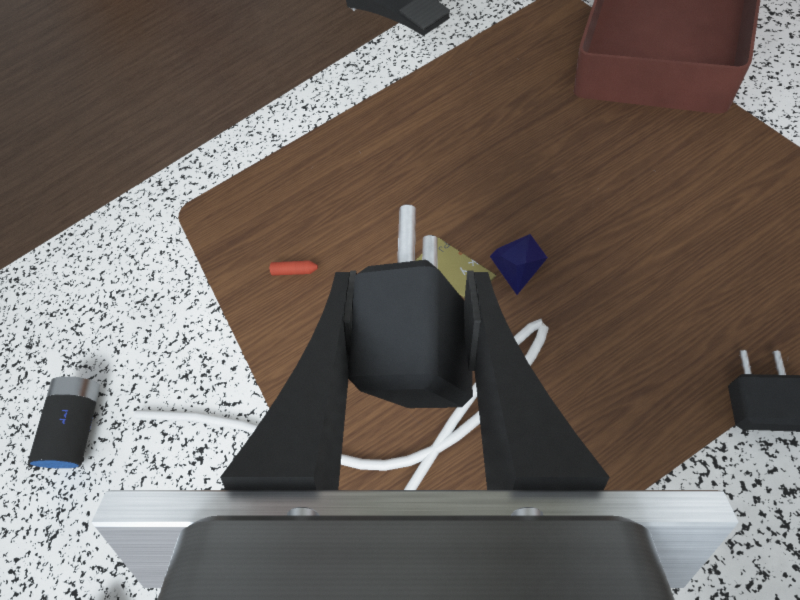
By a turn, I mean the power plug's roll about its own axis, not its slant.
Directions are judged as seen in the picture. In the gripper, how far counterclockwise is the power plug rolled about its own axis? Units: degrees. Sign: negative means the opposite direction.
20
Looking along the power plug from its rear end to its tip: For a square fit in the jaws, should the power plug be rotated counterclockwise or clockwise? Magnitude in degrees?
clockwise, 20°
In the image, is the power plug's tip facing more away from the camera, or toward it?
away
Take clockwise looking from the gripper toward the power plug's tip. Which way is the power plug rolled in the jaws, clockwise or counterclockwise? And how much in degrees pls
counterclockwise, 20°
